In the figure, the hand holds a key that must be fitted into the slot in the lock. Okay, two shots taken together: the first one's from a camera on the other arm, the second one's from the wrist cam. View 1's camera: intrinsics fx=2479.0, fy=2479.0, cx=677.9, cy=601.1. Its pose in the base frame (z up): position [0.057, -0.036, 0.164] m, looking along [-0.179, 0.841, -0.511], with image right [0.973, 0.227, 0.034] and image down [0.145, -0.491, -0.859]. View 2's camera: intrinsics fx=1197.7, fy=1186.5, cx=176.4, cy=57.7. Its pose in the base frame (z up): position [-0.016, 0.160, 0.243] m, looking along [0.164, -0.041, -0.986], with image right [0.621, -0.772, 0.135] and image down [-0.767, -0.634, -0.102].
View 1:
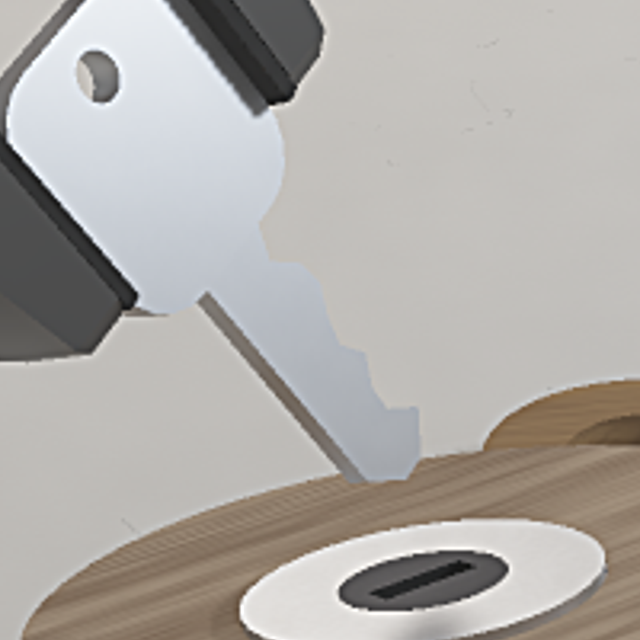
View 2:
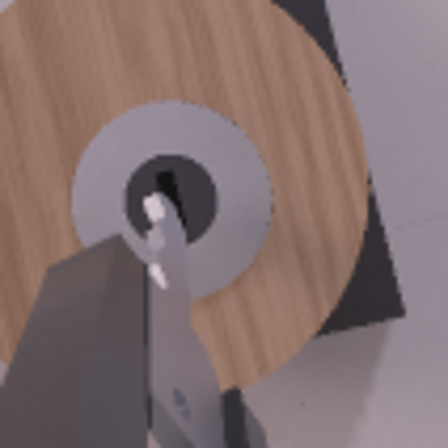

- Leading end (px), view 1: (404, 468)
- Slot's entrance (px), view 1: (423, 580)
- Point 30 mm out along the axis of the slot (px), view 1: (366, 236)
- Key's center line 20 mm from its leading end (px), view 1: (263, 296)
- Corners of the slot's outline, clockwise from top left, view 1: (367, 593), (458, 560), (478, 567), (386, 600)
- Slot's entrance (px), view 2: (170, 200)
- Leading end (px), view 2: (164, 206)
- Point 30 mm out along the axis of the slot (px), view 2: (147, 217)
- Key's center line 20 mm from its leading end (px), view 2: (166, 290)
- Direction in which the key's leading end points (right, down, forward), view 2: [-0.02, -0.45, 0.89]
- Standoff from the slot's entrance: 10.1 mm
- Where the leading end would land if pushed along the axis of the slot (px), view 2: (170, 200)
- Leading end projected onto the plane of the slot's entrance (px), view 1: (422, 580)
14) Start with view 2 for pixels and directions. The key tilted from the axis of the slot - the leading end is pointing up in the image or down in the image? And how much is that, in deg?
30 deg up
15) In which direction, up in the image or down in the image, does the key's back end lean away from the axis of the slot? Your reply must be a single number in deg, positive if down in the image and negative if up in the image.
30
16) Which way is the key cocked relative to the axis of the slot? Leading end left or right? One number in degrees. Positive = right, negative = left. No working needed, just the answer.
-6
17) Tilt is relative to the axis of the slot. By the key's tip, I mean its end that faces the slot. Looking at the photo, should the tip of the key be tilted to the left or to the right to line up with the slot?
To the right.
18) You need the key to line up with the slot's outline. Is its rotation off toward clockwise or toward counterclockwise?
It's off toward counterclockwise.
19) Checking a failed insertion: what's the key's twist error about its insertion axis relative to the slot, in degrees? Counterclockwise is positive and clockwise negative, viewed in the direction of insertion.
15°
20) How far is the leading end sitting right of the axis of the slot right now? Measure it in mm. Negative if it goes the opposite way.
0.0
